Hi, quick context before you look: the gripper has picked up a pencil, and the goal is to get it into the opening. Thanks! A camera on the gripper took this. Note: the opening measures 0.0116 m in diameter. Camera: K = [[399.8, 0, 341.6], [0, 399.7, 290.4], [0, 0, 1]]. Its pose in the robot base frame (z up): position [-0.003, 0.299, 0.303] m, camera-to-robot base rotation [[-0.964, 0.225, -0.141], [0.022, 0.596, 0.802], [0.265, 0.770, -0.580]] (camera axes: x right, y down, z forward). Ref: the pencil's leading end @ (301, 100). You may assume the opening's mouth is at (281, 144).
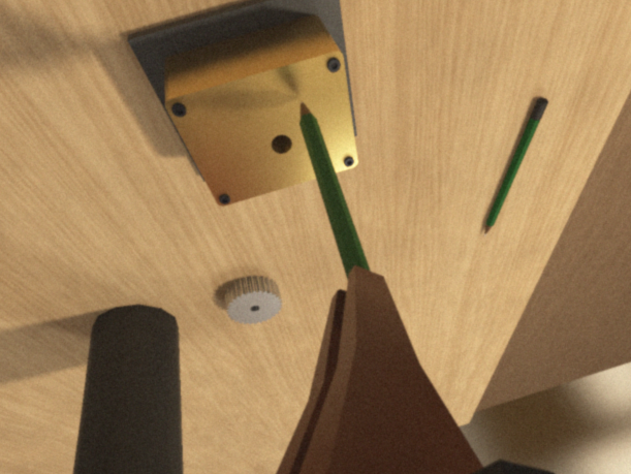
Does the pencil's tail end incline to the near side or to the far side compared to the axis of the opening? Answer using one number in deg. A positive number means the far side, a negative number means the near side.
3
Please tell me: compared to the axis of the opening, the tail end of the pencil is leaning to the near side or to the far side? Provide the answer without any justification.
Far side
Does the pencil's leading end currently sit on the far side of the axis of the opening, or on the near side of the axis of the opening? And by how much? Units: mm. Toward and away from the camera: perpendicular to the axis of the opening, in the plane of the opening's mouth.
Near side, 20.7 mm
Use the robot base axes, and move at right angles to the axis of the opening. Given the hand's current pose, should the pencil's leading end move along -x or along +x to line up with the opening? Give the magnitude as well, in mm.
+x, 13.0 mm
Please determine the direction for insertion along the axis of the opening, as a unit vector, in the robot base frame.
[0.00, 0.00, -1.00]
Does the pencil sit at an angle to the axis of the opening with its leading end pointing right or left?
Right
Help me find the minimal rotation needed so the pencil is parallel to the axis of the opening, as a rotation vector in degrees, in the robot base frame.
[3, -2, 0]
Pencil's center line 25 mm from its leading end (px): (310, 129)
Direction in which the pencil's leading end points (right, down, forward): [-0.24, -0.81, 0.54]
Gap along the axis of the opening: 2.2 mm
